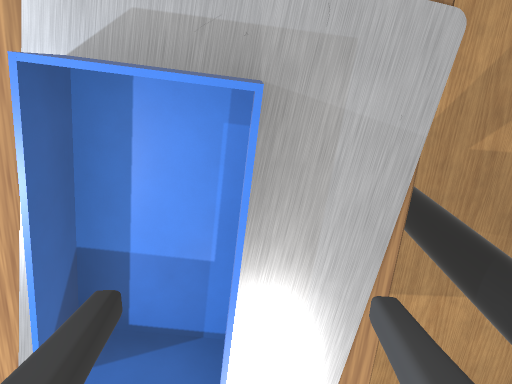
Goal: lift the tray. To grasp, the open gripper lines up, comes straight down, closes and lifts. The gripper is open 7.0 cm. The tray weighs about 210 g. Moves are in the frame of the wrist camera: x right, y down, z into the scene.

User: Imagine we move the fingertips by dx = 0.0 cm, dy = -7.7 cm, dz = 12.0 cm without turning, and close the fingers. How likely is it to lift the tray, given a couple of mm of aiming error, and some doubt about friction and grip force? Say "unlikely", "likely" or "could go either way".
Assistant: likely

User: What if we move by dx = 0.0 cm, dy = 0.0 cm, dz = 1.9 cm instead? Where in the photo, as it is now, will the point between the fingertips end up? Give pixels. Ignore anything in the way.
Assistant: (248, 287)

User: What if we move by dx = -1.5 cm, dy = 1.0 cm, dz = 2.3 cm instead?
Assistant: (204, 313)
